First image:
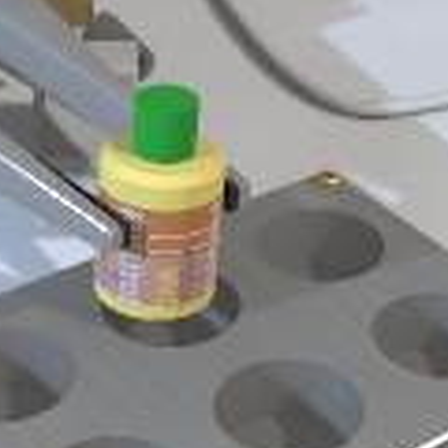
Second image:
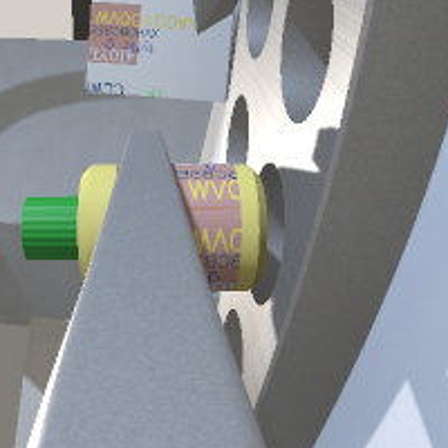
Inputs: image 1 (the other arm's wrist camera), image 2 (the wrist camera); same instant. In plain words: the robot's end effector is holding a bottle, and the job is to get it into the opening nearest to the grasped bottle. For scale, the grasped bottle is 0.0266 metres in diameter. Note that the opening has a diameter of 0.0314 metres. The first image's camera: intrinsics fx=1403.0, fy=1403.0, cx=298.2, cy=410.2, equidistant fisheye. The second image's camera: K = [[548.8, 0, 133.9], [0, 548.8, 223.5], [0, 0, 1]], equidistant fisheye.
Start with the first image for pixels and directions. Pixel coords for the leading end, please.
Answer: (153, 293)
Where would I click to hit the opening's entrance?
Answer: (170, 304)
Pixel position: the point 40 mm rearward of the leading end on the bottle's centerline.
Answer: (165, 132)
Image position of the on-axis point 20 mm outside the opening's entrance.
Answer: (170, 229)
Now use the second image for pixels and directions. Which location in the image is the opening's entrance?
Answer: (263, 233)
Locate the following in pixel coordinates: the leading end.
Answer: (255, 227)
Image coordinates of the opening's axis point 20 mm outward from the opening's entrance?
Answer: (172, 227)
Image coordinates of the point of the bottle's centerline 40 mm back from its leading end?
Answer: (65, 228)
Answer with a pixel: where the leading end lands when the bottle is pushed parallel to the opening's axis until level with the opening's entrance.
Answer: (268, 228)
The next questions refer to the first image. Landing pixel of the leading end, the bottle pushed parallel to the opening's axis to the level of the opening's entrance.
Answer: (154, 303)
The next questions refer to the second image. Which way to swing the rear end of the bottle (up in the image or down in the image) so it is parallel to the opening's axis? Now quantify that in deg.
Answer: Up, 4°
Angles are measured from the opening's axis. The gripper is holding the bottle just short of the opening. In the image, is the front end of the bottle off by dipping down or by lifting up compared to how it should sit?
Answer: up
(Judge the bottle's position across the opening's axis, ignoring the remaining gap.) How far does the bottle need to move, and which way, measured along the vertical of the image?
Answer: 1.2 mm toward the bottom
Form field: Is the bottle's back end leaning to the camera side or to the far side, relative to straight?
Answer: The back end leans 2° to the far side.
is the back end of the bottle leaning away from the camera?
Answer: yes
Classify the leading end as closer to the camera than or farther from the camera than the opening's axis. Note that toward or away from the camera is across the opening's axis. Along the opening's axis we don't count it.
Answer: Closer
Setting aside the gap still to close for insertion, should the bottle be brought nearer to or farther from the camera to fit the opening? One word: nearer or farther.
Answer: farther
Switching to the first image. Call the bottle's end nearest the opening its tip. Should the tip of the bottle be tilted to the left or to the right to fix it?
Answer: The tip should be tilted to the right.
